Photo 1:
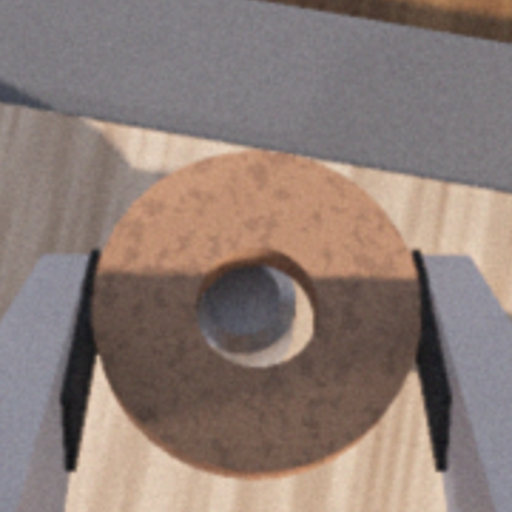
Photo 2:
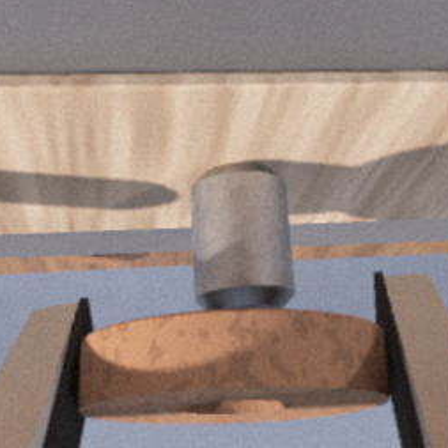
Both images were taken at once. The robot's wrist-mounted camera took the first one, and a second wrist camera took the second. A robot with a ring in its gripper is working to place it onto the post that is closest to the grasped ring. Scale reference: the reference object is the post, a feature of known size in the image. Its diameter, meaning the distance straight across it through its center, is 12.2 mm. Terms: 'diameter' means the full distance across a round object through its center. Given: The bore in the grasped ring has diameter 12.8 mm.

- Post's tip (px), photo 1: (242, 297)
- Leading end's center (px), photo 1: (254, 322)
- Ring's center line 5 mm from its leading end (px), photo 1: (256, 311)
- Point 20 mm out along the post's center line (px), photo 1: (240, 248)
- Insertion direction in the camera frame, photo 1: [0.00, 0.27, 0.96]
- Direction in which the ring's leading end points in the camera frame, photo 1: [-0.04, 0.27, 0.96]
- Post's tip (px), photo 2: (246, 312)
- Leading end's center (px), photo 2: (234, 339)
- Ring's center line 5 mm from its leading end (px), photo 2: (235, 385)
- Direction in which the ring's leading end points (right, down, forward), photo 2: [-0.04, -0.88, 0.47]
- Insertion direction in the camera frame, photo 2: [-0.08, -0.88, 0.47]
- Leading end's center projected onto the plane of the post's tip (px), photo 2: (232, 307)
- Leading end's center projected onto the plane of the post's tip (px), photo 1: (254, 329)

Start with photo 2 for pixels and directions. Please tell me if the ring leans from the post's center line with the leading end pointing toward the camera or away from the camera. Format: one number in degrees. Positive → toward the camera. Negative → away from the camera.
0

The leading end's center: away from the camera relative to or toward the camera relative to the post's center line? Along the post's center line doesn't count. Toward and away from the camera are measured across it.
Toward

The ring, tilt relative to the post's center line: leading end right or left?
Right

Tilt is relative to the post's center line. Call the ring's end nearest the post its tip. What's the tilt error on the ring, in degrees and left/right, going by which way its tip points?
2° right
